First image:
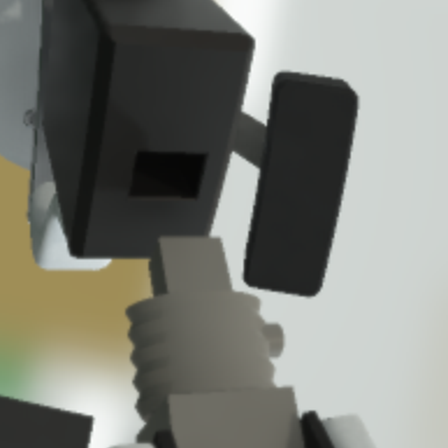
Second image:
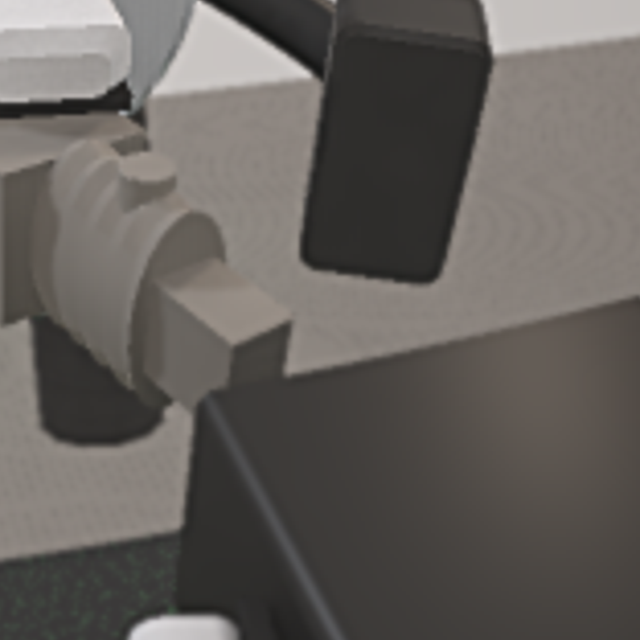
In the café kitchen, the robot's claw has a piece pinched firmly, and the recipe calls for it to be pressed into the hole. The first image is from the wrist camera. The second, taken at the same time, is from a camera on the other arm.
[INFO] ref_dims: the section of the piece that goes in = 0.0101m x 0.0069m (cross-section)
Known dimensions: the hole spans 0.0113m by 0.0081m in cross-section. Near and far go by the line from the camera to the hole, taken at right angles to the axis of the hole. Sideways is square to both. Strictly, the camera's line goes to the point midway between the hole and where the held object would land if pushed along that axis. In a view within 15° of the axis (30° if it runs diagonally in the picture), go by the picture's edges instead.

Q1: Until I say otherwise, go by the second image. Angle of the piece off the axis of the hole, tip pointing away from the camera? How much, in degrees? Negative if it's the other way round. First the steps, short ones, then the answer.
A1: Tip at [256, 378]
30 mm back along its center line: [55, 214]
If it were straight, that would be at [146, 193]
The difference has a component of 41.2 px towards the camera
At about 8.1 px/mm, that's 41.2 / 8.1 = 5.1 mm
Its back end leans asin(5.1 / 30) = 10° that way, so its tip points away from the camera
Answer: 10
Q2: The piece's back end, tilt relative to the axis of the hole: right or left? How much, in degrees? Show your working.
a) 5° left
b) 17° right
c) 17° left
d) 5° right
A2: Tip at [256, 378]
30 mm back along its center line: [55, 214]
If it were straight, that would be at [146, 193]
The difference has a component of 85.9 px left
At about 9.98 px/mm, that's 85.9 / 9.98 = 8.6 mm
Its back end leans asin(8.6 / 30) = 17° that way, so its tip points right
Answer: c
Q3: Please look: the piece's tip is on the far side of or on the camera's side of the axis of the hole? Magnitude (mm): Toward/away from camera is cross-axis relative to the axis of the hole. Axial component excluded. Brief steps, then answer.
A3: The second image: tip at [256, 378], hole at [380, 436]
The first image: tip at [183, 248], hole at [167, 176]
Let g be the gap along the axis, d the offset away from the second image's camera, and s the offset to the right in the second image
s ≈ -5.9 mm
In the second image it looks 9.8 mm out along the axis: 0.79 g - 0.61 d - 0.02 s = 9.8
In the first image it looks -2.4 mm across the axis (right is positive): -0.45 d + 0.89 s = -2.4
Solving: g = 7.4 mm, d = -6.3 mm
Answer: camera's side, 6.3 mm
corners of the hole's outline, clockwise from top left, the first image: [137, 152], [206, 154], [195, 199], [128, 197]
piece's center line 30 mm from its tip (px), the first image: [214, 436]
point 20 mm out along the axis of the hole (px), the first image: [204, 256]
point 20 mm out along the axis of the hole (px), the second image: [286, 298]
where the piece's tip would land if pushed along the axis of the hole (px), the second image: [290, 434]
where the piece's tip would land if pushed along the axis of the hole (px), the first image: [172, 221]
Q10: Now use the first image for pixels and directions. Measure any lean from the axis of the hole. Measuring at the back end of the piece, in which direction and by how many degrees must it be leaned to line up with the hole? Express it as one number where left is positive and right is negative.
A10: -10°
